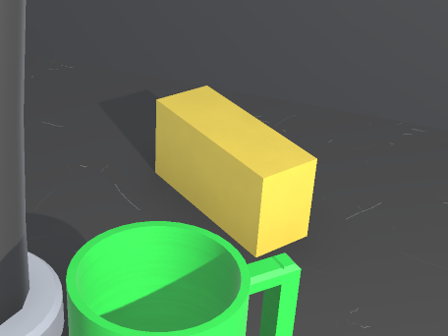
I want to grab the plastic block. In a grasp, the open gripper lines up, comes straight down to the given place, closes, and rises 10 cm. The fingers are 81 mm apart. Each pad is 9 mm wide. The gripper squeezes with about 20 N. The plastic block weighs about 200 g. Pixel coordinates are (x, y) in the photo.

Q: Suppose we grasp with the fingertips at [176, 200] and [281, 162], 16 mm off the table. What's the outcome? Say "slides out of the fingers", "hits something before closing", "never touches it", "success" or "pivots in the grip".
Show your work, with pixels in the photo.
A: Way in: clear.
The fingers overlap it by 37 mm from their tips.
Width at the pads: 38 mm
Once gripped, the pads press on it head-on.
Weight: about 200 g
Center of mass: [229, 166], 1 mm horizontally from the middle of where it's gripped
The pads can hold that.
Answer: success
